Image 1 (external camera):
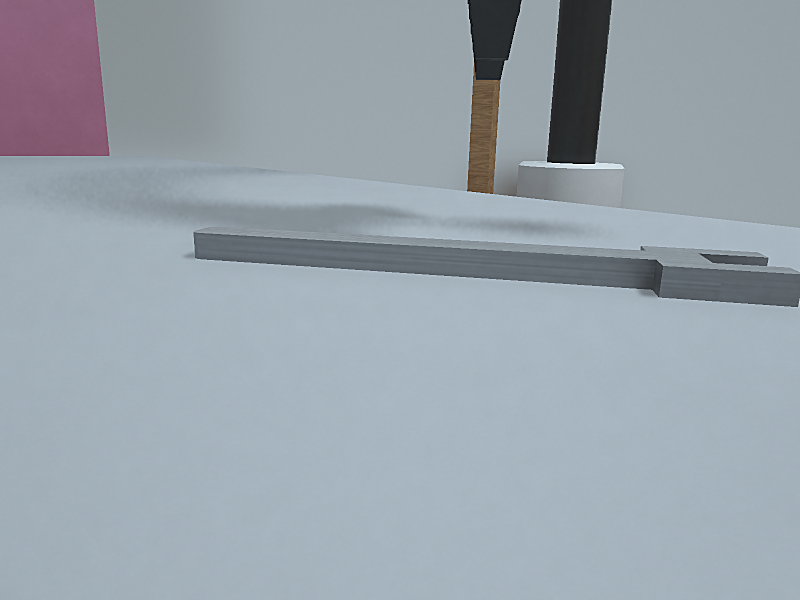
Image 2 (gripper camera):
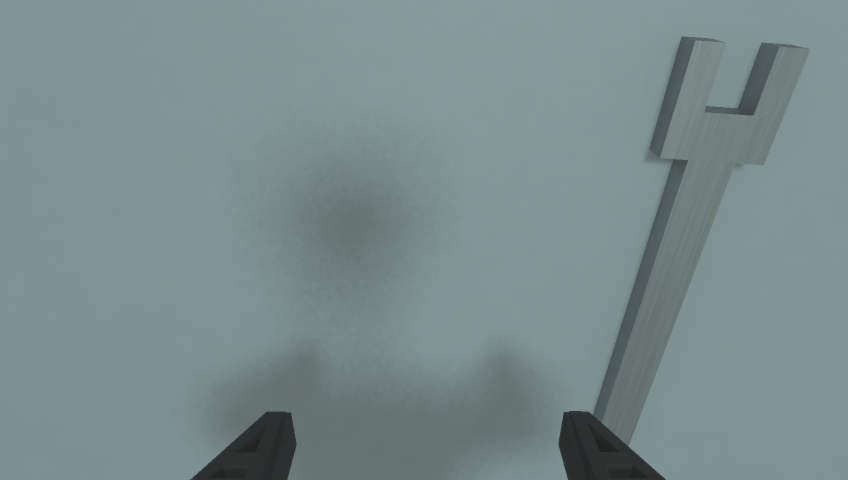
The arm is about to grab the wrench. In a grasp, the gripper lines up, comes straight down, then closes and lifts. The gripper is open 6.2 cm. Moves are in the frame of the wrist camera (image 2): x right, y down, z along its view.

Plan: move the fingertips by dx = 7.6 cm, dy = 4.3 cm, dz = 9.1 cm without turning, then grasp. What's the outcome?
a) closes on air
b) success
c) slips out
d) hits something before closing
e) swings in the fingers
b

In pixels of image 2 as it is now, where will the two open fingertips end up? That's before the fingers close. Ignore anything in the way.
(536, 451) and (688, 451)
